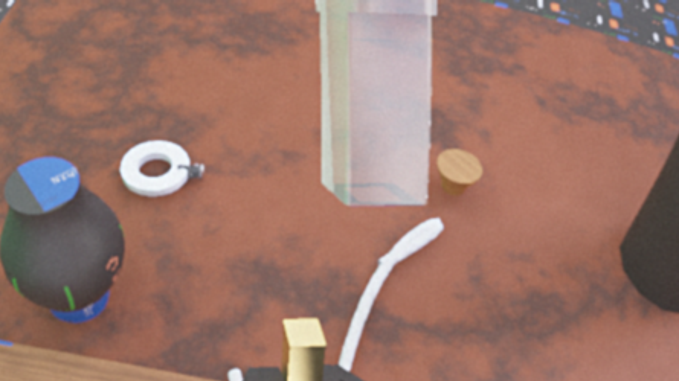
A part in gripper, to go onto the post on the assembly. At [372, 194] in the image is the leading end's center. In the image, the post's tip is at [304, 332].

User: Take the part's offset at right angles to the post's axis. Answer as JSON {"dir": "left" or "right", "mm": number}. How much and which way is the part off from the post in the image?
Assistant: {"dir": "right", "mm": 7.9}
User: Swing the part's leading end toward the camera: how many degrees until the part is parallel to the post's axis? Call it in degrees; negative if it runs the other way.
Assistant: -6.7
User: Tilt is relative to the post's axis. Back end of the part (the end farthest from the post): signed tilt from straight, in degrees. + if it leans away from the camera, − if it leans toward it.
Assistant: 6.7°
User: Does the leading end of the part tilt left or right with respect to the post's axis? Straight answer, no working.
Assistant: Right
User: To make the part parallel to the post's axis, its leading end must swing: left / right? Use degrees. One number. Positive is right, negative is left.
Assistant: -2.1
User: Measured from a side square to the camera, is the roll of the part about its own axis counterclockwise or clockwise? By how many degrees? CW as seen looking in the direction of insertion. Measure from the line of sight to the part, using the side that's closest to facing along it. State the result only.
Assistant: Counterclockwise, 17.9°
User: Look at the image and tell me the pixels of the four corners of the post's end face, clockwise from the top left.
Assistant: [283, 320], [317, 319], [325, 345], [290, 346]
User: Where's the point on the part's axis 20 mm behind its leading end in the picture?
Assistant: [373, 38]
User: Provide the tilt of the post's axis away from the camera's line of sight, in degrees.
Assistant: 58.8°
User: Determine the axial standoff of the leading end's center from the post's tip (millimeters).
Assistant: 21.8 mm
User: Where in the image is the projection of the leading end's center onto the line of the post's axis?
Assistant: [311, 188]
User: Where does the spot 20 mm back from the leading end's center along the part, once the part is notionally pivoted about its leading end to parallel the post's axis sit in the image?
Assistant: [380, 40]
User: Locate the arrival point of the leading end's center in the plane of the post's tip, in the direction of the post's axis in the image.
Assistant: [359, 338]
